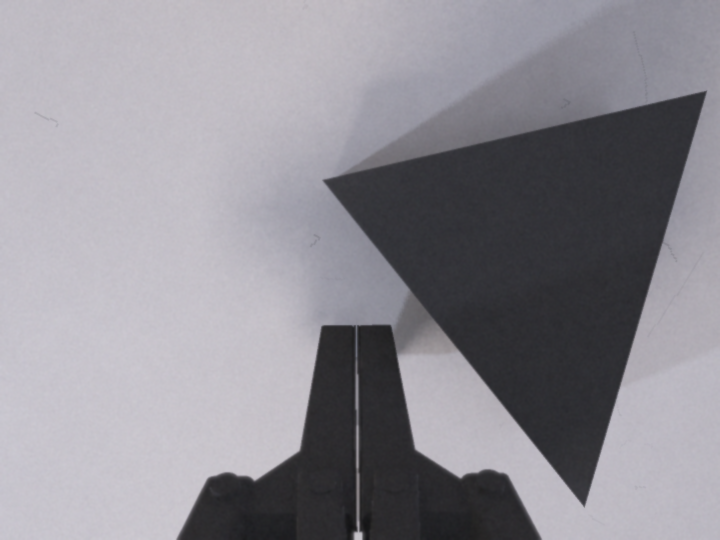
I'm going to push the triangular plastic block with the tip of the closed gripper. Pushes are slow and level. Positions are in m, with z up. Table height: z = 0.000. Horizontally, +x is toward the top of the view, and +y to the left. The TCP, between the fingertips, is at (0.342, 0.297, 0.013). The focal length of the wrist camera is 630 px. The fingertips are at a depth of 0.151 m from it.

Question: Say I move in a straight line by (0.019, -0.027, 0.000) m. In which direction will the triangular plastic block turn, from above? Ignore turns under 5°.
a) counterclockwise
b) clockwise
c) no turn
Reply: c
